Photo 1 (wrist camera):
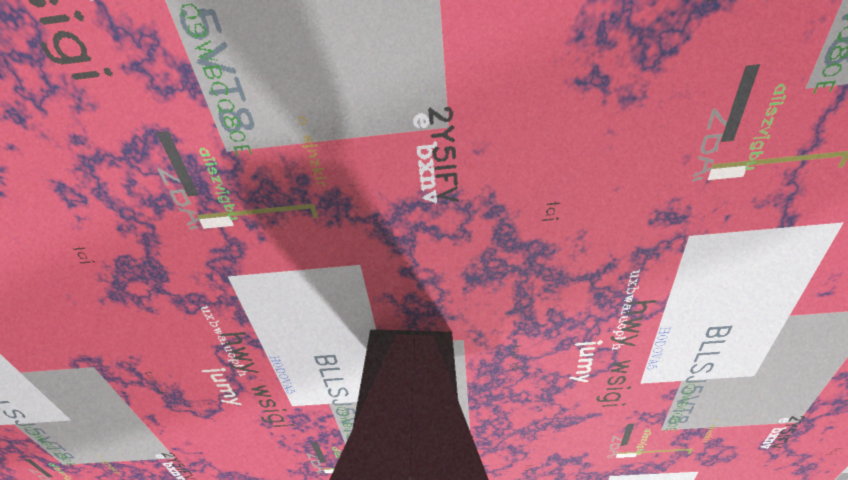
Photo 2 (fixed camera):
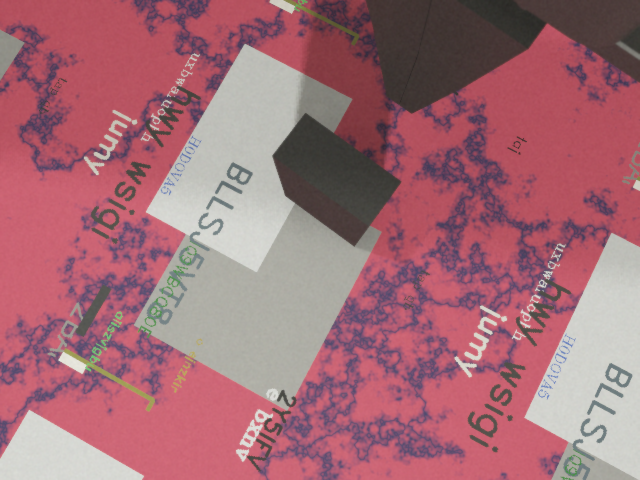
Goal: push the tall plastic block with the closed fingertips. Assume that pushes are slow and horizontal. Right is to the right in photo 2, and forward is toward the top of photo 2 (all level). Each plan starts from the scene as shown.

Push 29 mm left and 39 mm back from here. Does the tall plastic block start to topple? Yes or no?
Yes

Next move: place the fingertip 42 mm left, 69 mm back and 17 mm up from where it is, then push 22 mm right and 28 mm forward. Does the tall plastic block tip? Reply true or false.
true

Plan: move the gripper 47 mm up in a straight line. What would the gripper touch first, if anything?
Nothing

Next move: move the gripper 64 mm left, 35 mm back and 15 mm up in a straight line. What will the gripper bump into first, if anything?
The tall plastic block
